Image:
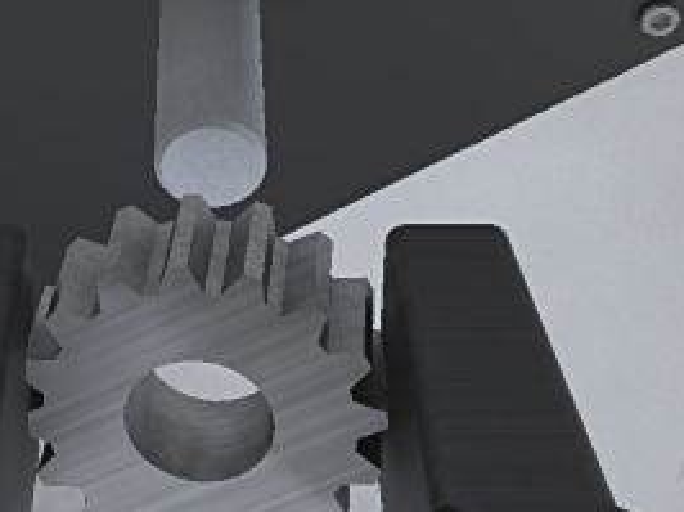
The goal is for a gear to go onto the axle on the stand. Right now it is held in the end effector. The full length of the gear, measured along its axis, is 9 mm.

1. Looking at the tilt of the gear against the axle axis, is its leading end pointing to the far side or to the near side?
far side
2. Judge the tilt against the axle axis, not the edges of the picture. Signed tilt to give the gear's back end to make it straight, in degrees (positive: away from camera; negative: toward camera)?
+5°
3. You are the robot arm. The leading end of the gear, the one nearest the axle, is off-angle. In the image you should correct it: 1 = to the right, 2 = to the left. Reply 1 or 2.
2
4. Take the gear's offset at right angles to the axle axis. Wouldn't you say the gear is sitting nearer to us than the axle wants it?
Yes
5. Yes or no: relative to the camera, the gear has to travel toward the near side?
No
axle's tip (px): [210, 167]
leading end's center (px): [212, 343]
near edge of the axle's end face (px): [210, 127]
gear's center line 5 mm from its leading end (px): [204, 388]
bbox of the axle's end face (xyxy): [161, 127, 259, 205]
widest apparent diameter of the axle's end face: 98 px
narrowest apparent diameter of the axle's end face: 78 px
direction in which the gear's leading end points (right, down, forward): [0.11, -0.40, 0.91]
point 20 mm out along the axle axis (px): [211, 324]
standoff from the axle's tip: 26.9 mm
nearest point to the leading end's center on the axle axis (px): [211, 388]
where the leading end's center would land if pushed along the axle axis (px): [210, 126]
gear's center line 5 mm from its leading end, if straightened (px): [212, 393]
